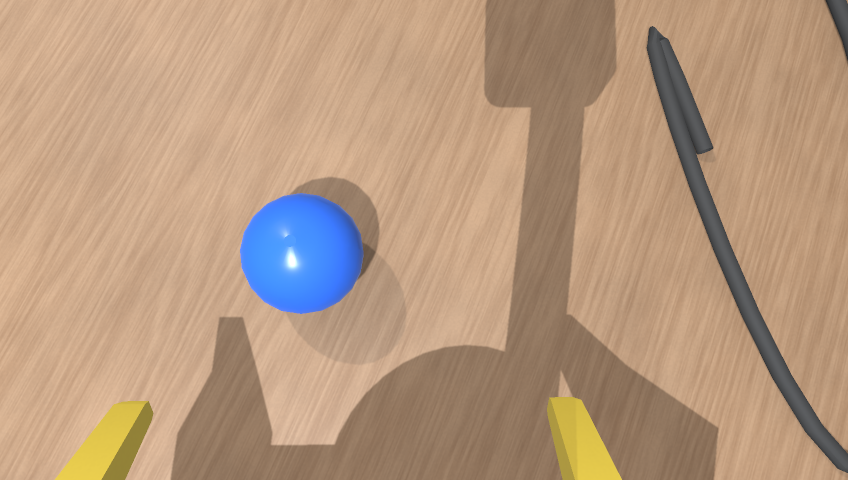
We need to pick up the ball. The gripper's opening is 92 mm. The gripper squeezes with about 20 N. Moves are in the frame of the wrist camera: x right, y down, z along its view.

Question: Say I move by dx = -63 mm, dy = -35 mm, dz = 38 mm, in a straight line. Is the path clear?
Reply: No.

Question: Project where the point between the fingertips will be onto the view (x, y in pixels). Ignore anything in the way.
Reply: (157, 251)

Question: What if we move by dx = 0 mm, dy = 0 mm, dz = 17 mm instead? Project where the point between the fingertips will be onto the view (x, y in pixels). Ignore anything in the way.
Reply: (359, 385)

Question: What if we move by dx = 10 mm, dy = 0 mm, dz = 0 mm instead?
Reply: (396, 405)
